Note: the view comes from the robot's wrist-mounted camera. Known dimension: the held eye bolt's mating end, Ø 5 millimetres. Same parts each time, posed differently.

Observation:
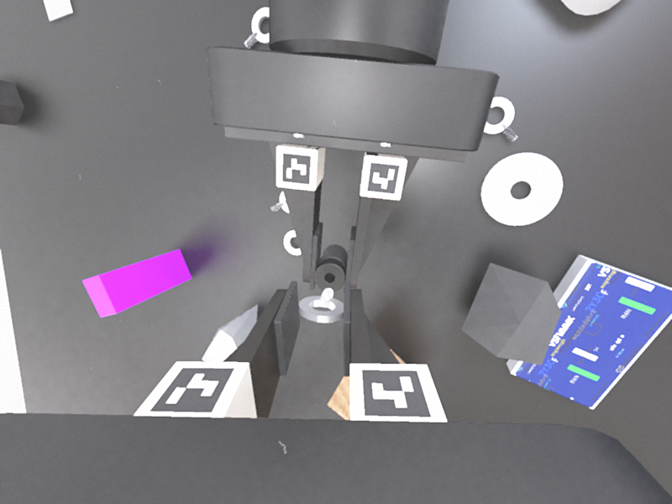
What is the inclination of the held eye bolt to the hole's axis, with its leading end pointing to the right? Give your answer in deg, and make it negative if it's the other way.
3.8
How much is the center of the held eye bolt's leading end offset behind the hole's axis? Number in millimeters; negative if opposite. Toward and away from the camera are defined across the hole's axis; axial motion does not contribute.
4.0
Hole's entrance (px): (329, 278)
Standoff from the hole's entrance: 8.1 mm

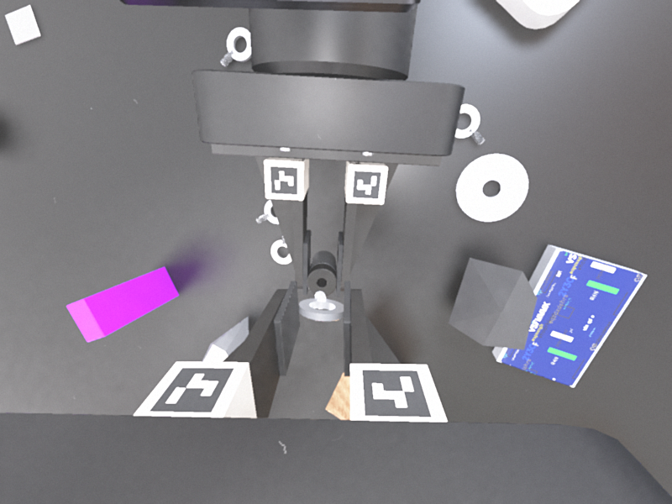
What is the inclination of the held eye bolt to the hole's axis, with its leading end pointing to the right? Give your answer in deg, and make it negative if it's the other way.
-4.6
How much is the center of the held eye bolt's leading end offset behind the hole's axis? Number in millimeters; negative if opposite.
1.5
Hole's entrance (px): (321, 283)
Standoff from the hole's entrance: 13.0 mm

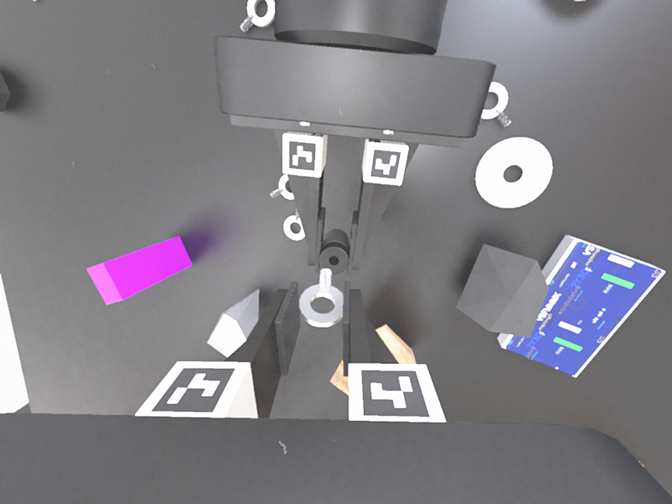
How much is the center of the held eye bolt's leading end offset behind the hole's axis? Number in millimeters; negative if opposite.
-1.6
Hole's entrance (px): (333, 261)
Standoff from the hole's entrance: 18.8 mm

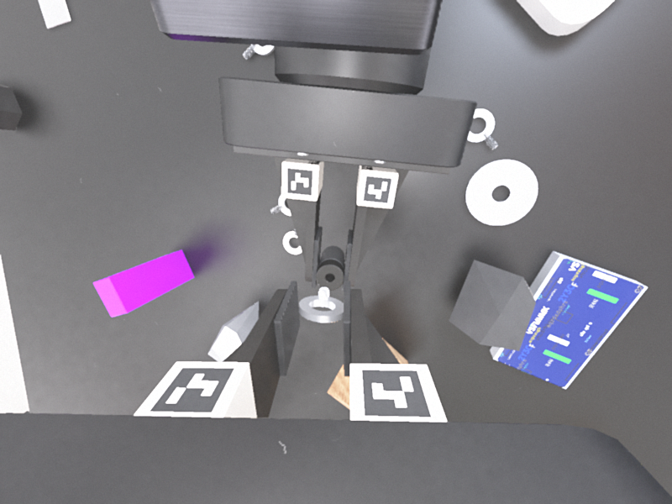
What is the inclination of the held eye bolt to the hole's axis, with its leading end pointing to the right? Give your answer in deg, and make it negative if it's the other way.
-1.2
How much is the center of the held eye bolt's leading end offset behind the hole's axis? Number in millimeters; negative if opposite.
-2.5
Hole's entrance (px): (329, 278)
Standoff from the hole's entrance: 23.0 mm

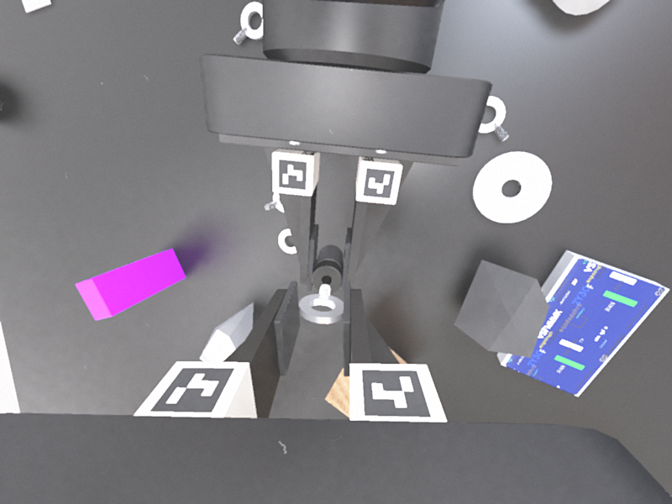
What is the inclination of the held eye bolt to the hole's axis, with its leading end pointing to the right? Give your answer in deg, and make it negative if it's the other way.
0.0
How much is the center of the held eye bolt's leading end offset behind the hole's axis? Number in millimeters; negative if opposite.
0.0
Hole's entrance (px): (326, 280)
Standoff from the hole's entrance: 9.7 mm

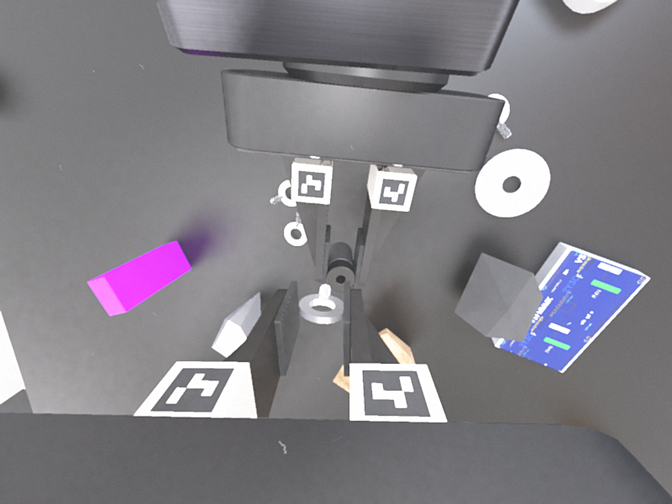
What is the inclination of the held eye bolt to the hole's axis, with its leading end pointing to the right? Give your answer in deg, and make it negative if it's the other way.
2.3
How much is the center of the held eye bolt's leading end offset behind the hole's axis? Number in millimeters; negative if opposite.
-4.9
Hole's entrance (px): (340, 279)
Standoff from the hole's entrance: 17.9 mm

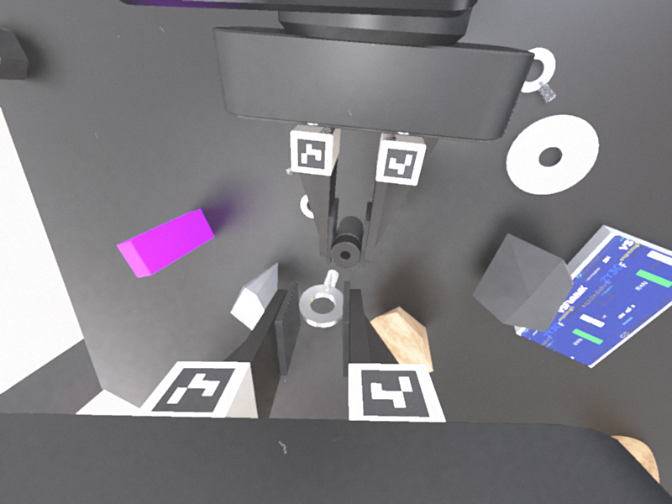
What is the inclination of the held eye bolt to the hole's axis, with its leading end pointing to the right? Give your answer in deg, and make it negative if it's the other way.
4.2
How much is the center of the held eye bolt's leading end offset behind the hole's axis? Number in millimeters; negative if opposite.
-0.7
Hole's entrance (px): (345, 255)
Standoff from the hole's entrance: 19.8 mm

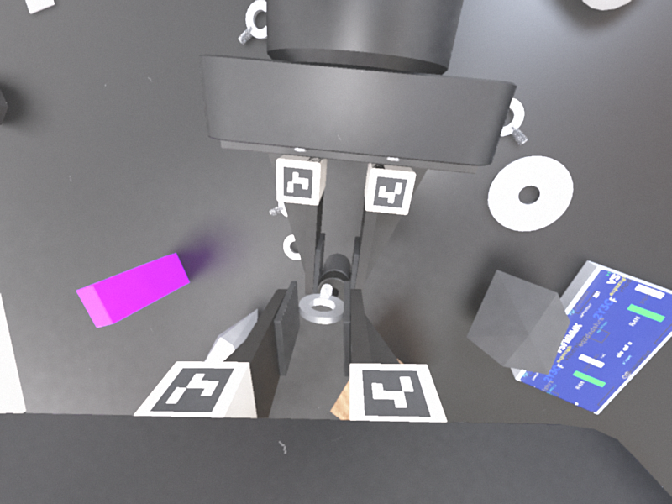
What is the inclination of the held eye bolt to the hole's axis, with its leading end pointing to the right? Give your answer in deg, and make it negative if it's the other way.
1.5
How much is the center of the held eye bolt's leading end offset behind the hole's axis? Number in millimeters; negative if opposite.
-2.0
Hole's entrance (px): (333, 292)
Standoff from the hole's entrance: 0.7 mm
